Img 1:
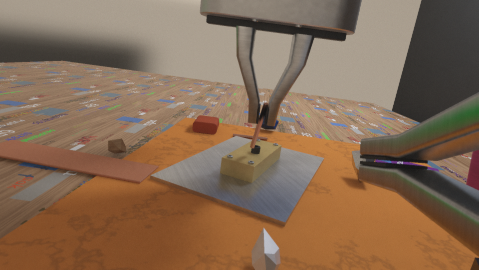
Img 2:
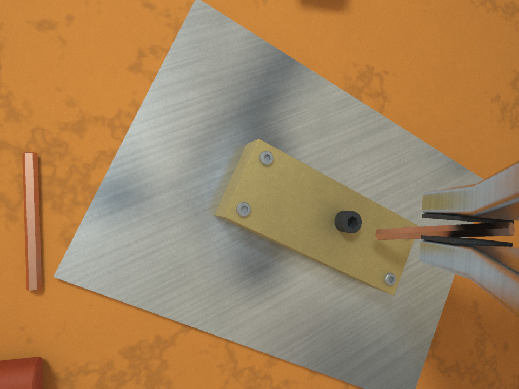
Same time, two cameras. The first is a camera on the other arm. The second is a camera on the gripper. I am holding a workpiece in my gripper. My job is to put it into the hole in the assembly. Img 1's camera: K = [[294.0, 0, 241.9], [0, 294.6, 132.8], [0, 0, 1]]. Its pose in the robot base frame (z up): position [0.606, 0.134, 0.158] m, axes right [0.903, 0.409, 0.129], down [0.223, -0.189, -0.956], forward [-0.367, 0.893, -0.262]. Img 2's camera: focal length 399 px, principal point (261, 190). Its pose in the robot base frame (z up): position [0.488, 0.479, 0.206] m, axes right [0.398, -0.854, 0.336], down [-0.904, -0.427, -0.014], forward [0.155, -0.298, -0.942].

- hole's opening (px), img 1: (256, 146)
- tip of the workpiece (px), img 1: (252, 147)
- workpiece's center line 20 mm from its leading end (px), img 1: (257, 130)
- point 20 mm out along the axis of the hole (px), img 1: (259, 126)
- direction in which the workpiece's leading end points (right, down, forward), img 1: [-0.24, 0.81, 0.54]
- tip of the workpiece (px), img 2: (378, 234)
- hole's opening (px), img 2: (352, 222)
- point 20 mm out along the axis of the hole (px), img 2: (384, 225)
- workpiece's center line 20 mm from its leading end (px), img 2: (425, 232)
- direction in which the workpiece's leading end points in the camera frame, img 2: [-0.61, 0.12, 0.79]
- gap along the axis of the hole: 2 mm
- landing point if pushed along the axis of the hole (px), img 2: (375, 234)
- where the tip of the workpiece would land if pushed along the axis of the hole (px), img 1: (251, 149)

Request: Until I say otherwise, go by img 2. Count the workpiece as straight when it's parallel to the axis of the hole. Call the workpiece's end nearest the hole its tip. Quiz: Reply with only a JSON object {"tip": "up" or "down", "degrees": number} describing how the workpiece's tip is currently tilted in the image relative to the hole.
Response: {"tip": "down", "degrees": 8.8}

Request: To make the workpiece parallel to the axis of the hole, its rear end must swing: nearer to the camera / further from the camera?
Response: nearer

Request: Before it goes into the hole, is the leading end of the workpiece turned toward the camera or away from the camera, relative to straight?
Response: toward

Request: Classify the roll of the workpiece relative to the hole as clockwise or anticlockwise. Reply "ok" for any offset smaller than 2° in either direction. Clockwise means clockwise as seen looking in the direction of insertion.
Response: anticlockwise

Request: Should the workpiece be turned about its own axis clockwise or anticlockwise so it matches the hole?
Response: clockwise

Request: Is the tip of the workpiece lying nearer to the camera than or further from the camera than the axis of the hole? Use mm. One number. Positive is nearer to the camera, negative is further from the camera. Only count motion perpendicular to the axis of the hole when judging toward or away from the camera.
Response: -11

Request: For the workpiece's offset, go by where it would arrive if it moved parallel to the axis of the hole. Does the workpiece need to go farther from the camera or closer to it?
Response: Closer to the camera, by 11 mm.
